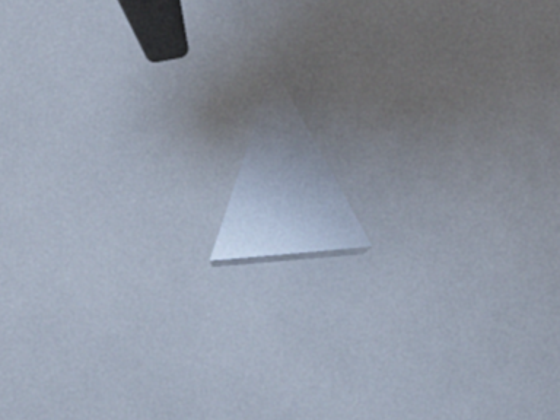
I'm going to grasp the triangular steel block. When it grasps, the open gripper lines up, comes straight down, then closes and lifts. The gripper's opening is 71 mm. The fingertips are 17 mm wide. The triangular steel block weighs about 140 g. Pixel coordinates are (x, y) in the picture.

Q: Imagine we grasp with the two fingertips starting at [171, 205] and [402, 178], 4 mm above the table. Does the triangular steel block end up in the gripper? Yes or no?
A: Yes
